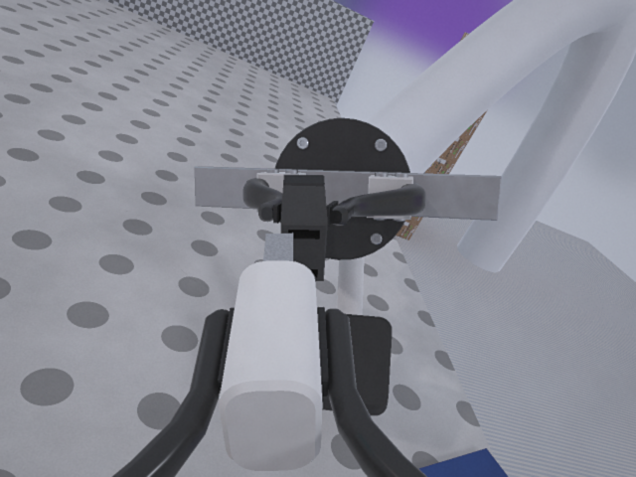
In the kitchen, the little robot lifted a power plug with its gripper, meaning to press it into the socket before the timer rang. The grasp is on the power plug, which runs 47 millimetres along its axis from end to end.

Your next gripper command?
Tilt the power plug's back end 5° farther from the camera, pivoting on its tip. Shift the power plug 5.6 mm right and 1.4 mm farther from the camera. Then push it straight in.

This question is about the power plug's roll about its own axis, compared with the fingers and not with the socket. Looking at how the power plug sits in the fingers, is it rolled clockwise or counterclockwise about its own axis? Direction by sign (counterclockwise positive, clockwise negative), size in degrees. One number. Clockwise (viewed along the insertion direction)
0

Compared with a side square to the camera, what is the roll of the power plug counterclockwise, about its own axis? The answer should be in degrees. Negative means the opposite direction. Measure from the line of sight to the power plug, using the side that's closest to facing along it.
4

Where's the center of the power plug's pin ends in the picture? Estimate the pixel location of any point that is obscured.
[280, 257]

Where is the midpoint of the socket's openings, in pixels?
[303, 254]

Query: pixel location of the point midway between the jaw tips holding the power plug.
[278, 315]

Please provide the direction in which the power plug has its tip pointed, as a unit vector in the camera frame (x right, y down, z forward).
[-0.04, -0.55, 0.84]

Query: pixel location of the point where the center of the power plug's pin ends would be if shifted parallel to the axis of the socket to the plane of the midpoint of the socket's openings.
[281, 249]

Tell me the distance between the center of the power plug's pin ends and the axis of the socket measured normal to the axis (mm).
5.7 mm
